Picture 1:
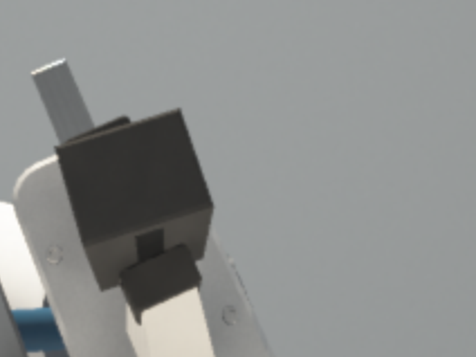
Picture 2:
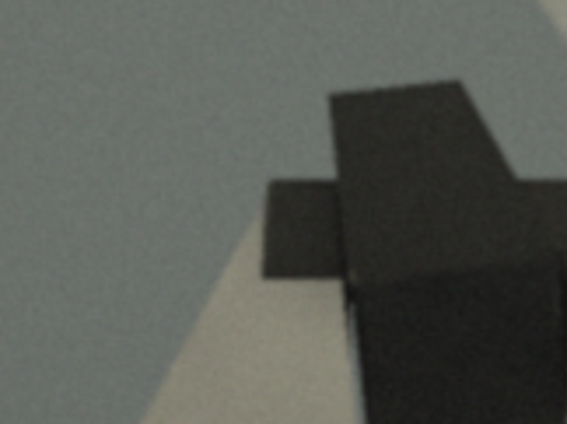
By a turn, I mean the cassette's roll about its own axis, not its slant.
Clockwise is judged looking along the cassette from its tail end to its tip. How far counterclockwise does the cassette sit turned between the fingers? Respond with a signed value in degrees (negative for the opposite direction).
6.5
